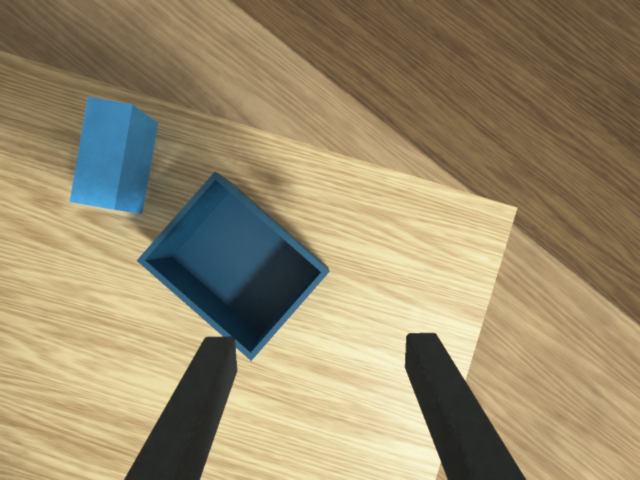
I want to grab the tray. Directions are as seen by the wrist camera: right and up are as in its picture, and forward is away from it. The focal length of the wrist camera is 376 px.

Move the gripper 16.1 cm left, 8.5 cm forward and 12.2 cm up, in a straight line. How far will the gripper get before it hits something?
All the way

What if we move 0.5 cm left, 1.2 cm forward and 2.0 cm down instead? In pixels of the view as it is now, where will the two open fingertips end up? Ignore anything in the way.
[231, 389] and [386, 387]

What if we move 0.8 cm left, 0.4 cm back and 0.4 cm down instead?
[215, 366] and [387, 362]

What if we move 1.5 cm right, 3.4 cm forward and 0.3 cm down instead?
[281, 339] and [419, 336]

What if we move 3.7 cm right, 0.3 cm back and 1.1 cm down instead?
[324, 383] and [494, 379]

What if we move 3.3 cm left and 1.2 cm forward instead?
[171, 345] and [326, 342]

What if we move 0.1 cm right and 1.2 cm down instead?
[238, 382] and [405, 379]

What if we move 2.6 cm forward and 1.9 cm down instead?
[248, 375] and [392, 373]

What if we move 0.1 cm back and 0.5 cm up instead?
[236, 341] and [404, 338]
